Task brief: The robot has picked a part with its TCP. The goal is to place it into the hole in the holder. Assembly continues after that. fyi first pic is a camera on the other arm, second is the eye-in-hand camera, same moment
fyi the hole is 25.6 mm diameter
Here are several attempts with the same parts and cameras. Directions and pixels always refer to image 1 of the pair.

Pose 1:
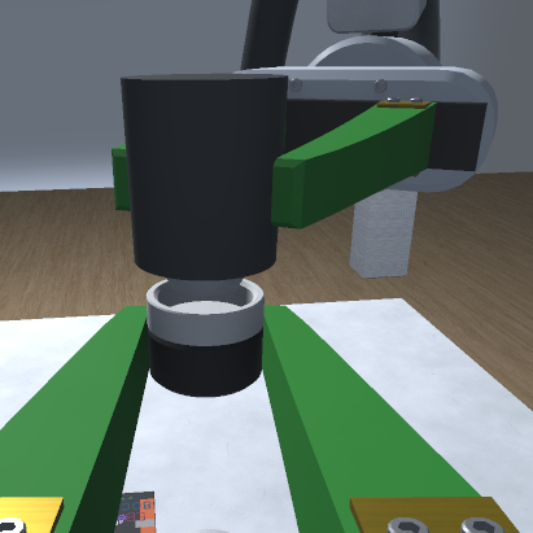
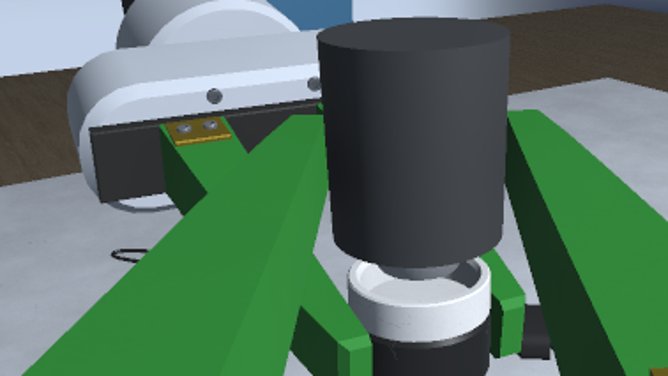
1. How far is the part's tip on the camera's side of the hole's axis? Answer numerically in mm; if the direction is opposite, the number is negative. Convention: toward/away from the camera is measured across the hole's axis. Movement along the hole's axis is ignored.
0.0
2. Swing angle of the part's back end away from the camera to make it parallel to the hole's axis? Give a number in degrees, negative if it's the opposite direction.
0
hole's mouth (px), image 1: [205, 292]

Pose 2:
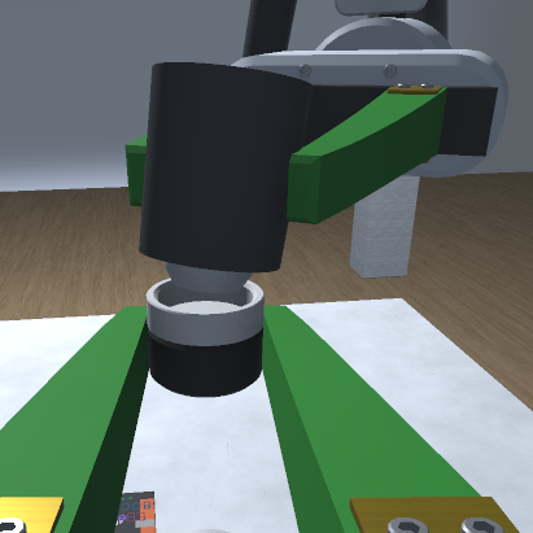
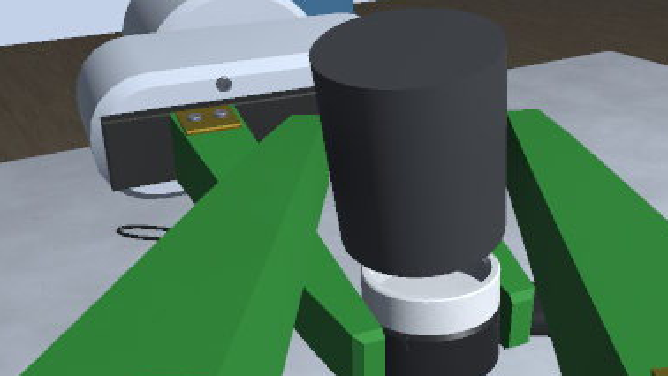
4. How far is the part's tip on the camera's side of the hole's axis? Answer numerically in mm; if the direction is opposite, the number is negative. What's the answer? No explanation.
2.1
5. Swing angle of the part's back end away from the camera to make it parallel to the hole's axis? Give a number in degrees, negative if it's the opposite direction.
-9
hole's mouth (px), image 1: [205, 292]
